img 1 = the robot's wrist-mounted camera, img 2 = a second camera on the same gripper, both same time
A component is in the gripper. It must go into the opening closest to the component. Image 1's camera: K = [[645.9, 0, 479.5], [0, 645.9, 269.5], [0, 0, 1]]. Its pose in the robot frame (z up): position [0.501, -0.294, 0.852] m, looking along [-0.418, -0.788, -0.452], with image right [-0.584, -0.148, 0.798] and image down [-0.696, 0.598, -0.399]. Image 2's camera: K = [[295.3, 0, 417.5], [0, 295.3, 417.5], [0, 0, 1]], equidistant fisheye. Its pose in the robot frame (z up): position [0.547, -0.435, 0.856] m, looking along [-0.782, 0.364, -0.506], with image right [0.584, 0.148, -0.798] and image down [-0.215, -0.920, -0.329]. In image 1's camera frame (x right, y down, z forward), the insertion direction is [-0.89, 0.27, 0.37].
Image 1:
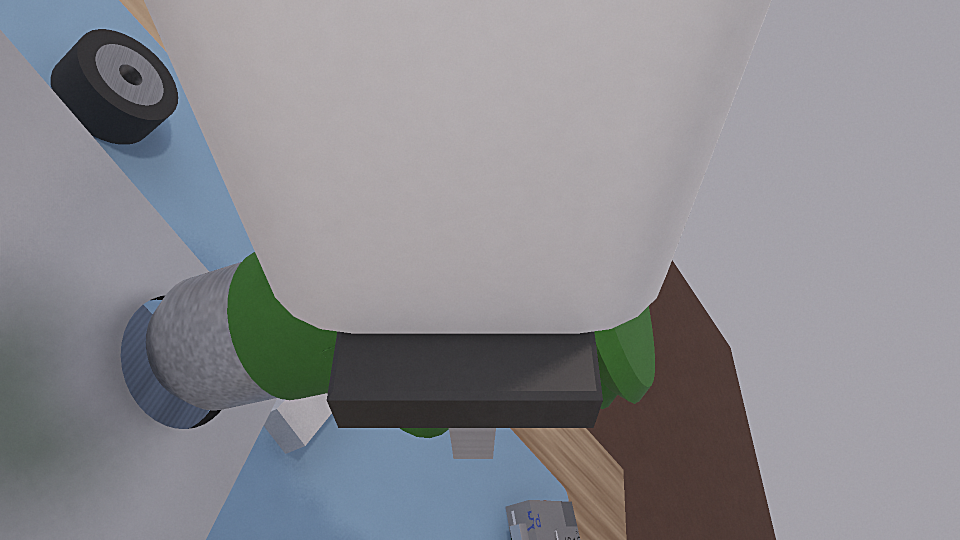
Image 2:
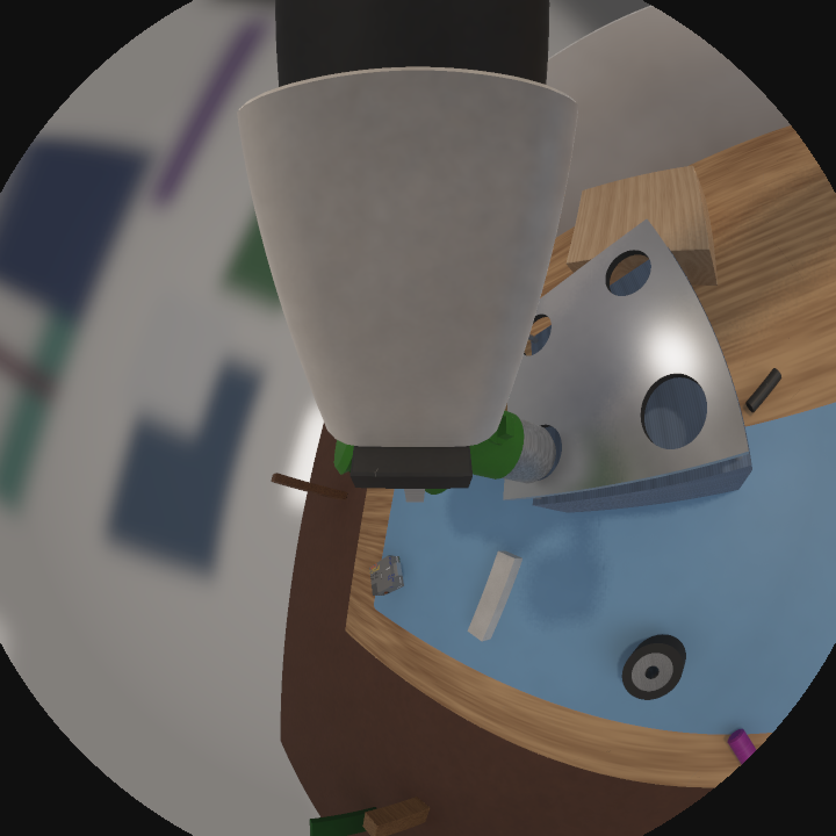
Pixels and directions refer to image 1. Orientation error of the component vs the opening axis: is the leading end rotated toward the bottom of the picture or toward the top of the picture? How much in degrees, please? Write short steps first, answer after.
Leading end at (192, 347)
20 mm back along its center line: (260, 329)
If it were straight, that would be at (258, 326)
The difference has a component of 3.1 px toward the bottom of the picture
At about 4.55 px/mm, that's 3.1 / 4.55 = 0.7 mm
Its rear end leans asin(0.7 / 20) = 2° that way, so its leading end points toward the top of the picture
Answer: up, 2°
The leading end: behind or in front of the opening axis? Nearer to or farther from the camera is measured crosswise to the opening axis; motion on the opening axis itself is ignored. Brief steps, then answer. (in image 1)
Image 1: leading end at (192, 347), opening at (182, 360)
Image 2: leading end at (538, 456), opening at (539, 452)
Let g be the gap along the axis, d the offset away from image 1's camera, and s the offset downward in image 1
s ≈ -2.2 mm
In image 1 it looks 2.6 mm out along the axis: 0.68 g + 0.73 d + 0.01 s = 2.6
In image 2 it looks 2.4 mm across the axis (down is positive): 0.99 d - 0.13 s = 2.4
Solving: g = 1.6 mm, d = 2.1 mm
Answer: behind
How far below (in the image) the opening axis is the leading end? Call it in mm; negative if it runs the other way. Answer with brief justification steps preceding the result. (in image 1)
Leading end at (192, 347), opening at (182, 360)
Gap along the axis ≈ 1.6 mm
Pushed straight in, it lands at (186, 349)
Its miss has a component of 9.7 px toward the top of the picture
Scale that way ≈ 4.34 px/mm
Offset = 9.7 / 4.34 = 2.2 mm
Answer: -2.2
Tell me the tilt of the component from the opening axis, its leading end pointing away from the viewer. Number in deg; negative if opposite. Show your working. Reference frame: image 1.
If it were straight, the component would be seen about 44° from end-on
It's seen about 45° from end-on
Its rear end leans 45 - 44 = 1° away from the viewer, so its leading end points toward the viewer
Answer: -1
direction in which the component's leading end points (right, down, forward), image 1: [-0.91, 0.24, 0.35]
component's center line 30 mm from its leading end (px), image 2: (495, 443)
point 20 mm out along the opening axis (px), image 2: (513, 443)
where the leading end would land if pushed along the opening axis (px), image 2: (540, 457)
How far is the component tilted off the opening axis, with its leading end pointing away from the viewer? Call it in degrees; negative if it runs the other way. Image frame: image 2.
-2
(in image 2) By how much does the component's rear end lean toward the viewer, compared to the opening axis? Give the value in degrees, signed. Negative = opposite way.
-2
